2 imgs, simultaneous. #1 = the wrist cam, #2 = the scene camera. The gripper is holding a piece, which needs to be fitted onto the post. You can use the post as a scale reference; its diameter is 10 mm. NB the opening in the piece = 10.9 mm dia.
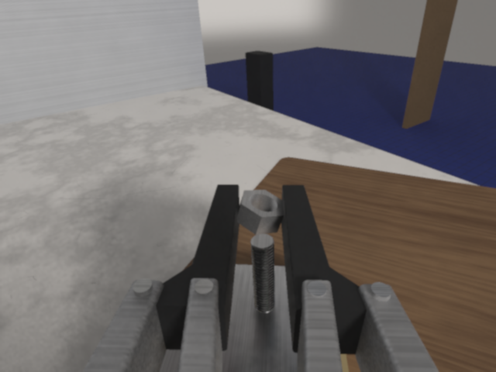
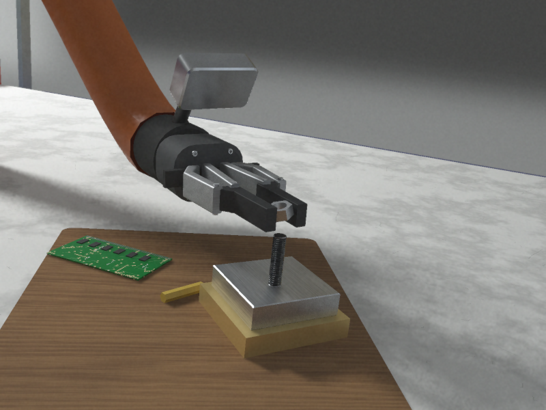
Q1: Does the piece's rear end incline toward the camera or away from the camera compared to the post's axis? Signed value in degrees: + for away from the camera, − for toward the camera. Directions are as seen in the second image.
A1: -9
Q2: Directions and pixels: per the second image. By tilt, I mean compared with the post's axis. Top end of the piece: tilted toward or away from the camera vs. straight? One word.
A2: toward
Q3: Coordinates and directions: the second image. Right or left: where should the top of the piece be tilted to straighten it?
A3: right
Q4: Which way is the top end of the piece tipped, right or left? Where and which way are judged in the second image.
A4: It's tipped left.
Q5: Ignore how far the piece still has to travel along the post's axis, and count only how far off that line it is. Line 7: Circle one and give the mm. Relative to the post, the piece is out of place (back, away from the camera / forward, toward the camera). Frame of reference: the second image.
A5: Back, away from the camera, 3.7 mm
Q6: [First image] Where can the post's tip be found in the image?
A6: [262, 240]
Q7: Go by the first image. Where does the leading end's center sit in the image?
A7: [257, 220]
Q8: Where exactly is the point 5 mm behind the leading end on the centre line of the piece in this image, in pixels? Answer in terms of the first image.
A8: [260, 209]
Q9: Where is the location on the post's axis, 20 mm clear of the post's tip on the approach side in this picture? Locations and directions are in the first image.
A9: [260, 199]
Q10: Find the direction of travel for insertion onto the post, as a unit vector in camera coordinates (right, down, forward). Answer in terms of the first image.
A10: [0.05, 0.87, 0.49]
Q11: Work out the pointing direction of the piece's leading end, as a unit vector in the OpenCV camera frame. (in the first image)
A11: [-0.25, 0.83, 0.50]
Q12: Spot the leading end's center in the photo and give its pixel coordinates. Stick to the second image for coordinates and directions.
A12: [281, 216]
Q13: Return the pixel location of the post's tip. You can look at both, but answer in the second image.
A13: [280, 235]
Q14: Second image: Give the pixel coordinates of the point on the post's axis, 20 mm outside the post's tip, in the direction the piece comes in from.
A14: [283, 208]
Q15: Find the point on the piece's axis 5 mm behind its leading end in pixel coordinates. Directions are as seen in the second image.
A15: [280, 210]
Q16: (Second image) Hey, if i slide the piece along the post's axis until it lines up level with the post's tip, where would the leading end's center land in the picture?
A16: [279, 233]
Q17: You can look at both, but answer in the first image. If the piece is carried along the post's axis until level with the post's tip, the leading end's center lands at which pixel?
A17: [258, 246]
